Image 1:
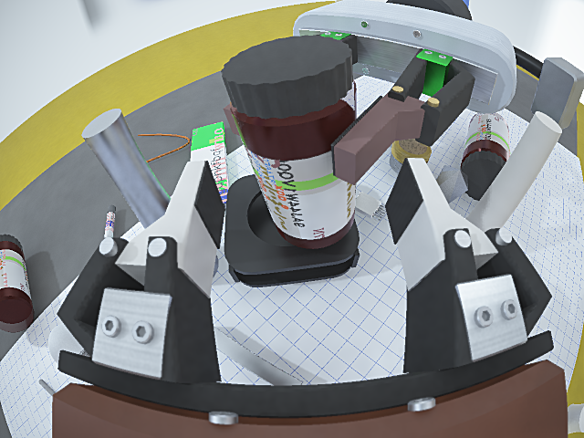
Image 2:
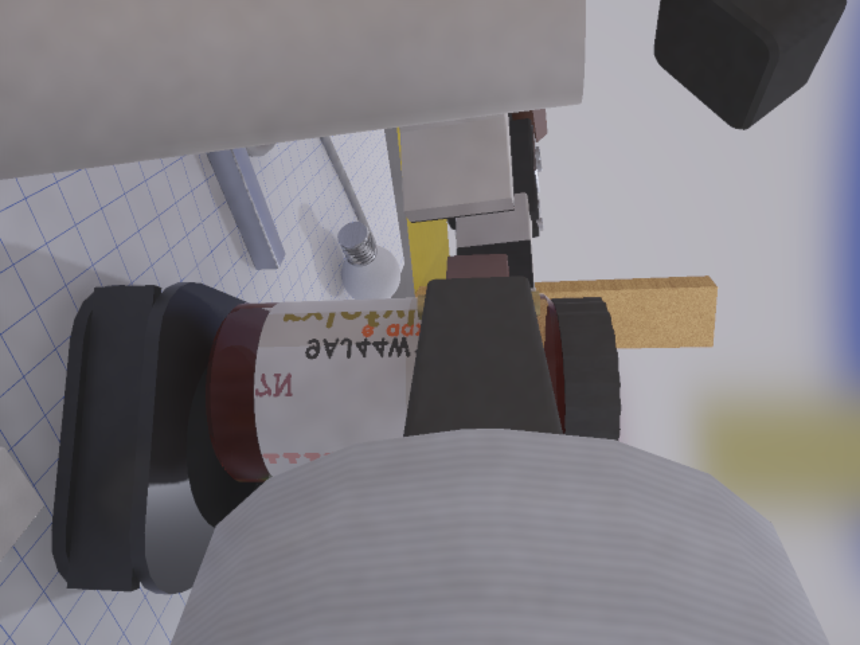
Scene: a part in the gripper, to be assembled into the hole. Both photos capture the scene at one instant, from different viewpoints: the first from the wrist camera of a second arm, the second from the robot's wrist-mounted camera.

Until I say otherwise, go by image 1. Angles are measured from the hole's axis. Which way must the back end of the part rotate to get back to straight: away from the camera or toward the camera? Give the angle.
Away from the camera, 2°

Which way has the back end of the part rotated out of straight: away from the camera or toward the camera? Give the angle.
Toward the camera, 2°
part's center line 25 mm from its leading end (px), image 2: [333, 389]
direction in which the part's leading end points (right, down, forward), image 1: [0.16, 0.57, 0.81]
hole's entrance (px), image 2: [237, 435]

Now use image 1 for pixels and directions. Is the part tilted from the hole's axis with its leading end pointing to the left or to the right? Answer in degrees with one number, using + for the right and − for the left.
6

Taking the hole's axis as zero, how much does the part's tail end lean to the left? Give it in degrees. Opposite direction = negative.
6
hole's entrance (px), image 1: [287, 210]
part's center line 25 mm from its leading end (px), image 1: [309, 186]
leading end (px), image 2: [240, 391]
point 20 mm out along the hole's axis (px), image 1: [284, 189]
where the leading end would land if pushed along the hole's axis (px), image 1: [314, 222]

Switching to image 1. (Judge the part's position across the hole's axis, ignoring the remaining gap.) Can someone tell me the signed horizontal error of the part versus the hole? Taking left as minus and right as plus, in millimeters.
+16 mm
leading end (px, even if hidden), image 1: [314, 214]

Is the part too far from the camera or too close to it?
Too close to the camera, by 11 mm.

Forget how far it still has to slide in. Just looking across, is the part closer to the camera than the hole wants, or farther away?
closer
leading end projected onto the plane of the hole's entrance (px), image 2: [212, 391]
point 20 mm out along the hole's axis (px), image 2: [302, 436]
